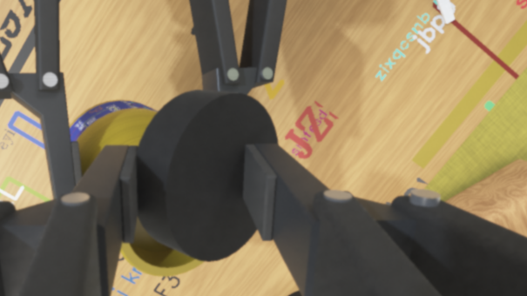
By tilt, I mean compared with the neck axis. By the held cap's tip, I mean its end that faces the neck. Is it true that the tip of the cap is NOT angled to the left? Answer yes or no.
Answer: no

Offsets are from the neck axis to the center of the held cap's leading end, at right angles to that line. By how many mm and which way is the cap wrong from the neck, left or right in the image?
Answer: 1.7 mm right

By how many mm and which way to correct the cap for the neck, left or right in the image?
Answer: 1.7 mm left

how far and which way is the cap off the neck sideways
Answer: 1.7 mm right

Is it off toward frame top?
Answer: Yes
